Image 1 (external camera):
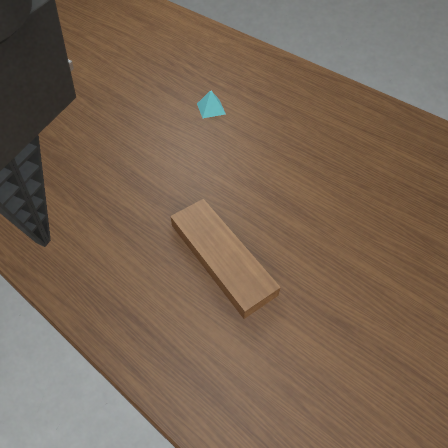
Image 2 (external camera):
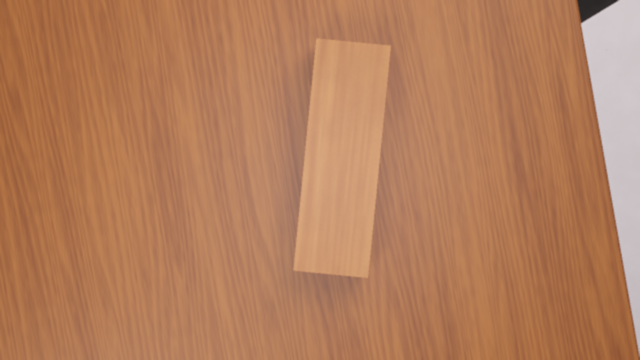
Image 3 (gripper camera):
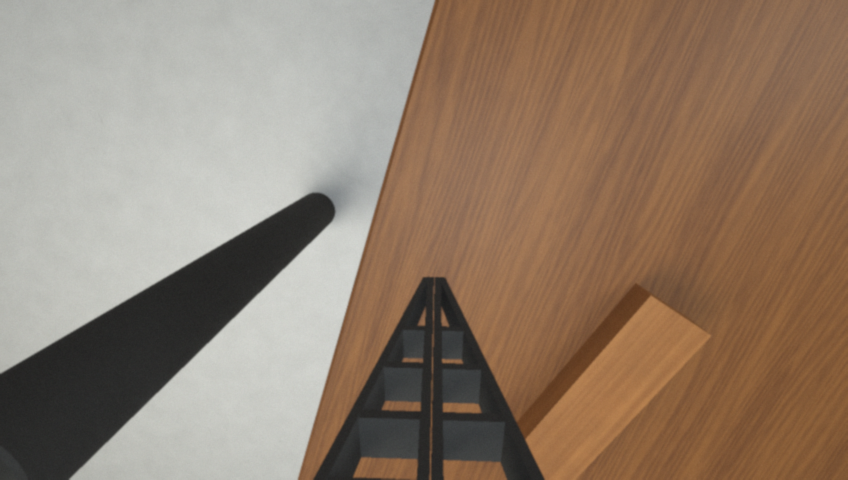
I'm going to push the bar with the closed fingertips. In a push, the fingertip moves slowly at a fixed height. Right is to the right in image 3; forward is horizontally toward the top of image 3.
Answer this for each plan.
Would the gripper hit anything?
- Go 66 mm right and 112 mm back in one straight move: No
